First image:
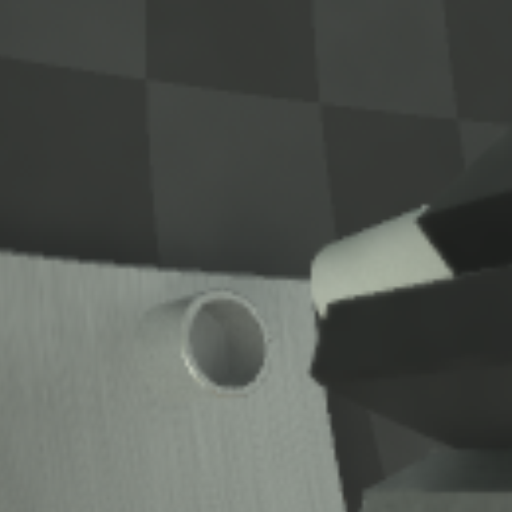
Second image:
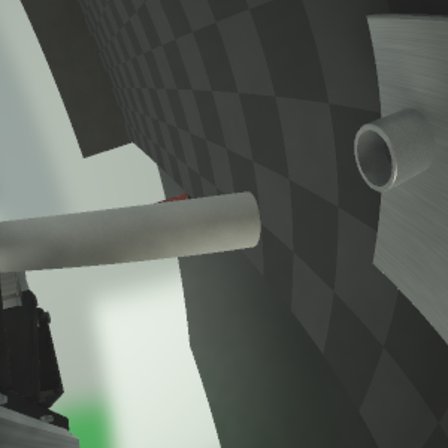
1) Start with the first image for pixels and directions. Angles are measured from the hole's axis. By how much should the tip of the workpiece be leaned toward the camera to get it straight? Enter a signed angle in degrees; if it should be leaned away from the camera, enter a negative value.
-9°

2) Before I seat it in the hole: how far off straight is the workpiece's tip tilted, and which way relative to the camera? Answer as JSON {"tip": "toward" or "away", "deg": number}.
{"tip": "toward", "deg": 9}

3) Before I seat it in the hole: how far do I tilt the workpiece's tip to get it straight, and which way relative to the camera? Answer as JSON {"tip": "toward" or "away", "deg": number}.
{"tip": "away", "deg": 9}

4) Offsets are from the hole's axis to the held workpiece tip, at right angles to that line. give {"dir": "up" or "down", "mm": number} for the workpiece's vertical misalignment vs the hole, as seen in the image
{"dir": "up", "mm": 4}

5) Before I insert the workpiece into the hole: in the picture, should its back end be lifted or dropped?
Dropped

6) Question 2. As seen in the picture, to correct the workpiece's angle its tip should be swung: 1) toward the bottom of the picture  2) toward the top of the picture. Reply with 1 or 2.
2

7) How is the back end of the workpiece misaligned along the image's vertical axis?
Tilted up

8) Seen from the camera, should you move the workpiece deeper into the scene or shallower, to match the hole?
Deeper

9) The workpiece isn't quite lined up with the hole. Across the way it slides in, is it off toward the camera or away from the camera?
toward
